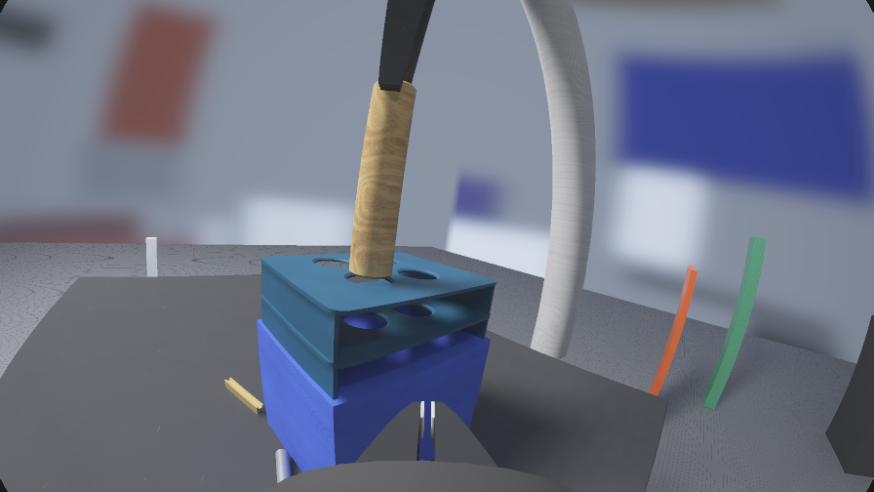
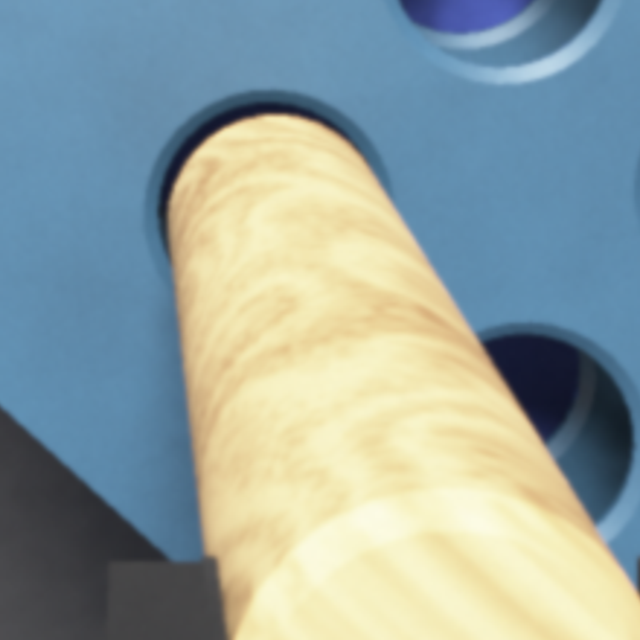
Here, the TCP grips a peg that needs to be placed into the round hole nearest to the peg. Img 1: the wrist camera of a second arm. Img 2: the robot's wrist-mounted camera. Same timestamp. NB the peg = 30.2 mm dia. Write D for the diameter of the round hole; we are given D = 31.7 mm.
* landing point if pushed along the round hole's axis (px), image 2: (273, 215)
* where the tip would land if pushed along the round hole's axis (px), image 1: (369, 278)
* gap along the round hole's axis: 3 mm
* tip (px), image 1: (370, 274)
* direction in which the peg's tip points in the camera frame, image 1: [-0.13, 0.98, 0.13]
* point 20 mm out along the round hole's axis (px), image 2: (281, 254)

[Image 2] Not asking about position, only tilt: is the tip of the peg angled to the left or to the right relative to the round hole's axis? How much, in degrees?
left, 0.3 deg

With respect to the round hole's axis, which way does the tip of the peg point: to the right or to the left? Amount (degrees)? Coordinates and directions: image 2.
left, 0.3 deg

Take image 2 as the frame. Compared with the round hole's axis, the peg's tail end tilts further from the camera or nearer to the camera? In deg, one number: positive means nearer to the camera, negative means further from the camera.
0.4
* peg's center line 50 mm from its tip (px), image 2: (314, 333)
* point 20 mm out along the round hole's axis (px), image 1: (372, 250)
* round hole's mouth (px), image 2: (269, 215)
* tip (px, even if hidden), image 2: (275, 220)
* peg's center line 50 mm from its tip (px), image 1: (378, 201)
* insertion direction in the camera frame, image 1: [-0.14, 0.98, 0.13]
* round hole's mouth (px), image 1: (369, 278)
